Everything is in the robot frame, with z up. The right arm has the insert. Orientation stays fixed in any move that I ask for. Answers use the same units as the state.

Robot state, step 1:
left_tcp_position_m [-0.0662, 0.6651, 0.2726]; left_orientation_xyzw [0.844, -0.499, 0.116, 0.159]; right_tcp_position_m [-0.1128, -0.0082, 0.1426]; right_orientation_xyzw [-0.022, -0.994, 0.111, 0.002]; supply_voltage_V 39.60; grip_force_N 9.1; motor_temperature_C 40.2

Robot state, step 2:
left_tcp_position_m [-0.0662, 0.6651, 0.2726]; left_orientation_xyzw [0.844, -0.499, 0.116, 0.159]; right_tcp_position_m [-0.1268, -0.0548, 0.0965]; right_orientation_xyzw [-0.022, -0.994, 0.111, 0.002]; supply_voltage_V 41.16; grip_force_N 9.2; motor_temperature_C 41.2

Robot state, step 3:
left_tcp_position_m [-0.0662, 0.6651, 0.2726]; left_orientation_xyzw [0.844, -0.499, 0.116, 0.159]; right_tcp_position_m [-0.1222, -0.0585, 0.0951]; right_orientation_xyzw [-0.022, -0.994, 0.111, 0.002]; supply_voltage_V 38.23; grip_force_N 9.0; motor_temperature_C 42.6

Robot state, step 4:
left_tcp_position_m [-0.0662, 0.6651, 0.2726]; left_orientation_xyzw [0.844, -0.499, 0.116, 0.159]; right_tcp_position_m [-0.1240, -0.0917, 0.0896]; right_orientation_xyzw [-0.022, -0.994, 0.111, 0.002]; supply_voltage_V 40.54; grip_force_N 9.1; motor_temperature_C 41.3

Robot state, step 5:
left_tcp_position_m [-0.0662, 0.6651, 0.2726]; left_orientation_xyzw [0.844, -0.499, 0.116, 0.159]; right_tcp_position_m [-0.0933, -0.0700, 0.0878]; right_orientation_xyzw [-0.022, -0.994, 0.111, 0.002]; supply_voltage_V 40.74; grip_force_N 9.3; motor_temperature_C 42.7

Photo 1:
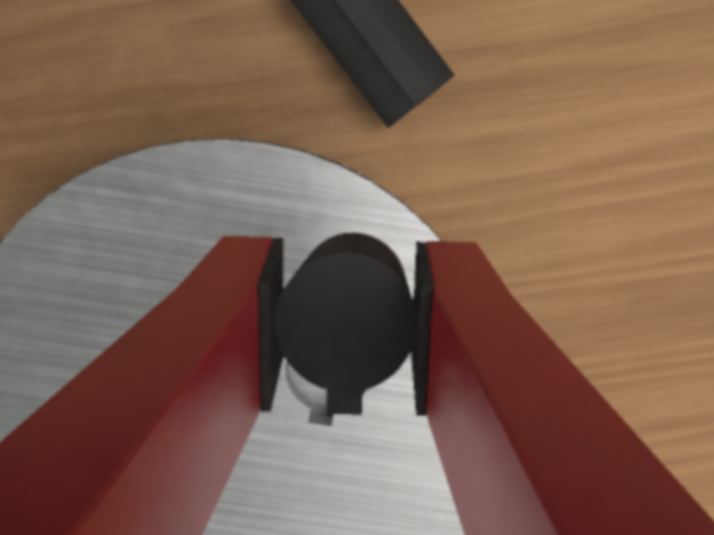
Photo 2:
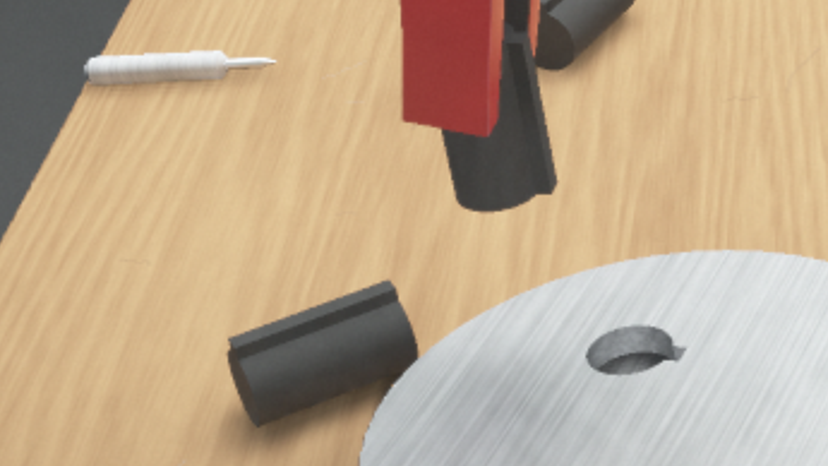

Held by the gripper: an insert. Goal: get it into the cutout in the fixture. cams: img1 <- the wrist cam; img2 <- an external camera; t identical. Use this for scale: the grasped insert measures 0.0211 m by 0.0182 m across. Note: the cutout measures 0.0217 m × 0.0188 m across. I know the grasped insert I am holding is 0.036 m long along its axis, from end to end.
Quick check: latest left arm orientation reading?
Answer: [0.844, -0.499, 0.116, 0.159]

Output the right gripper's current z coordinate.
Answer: 0.0878 m
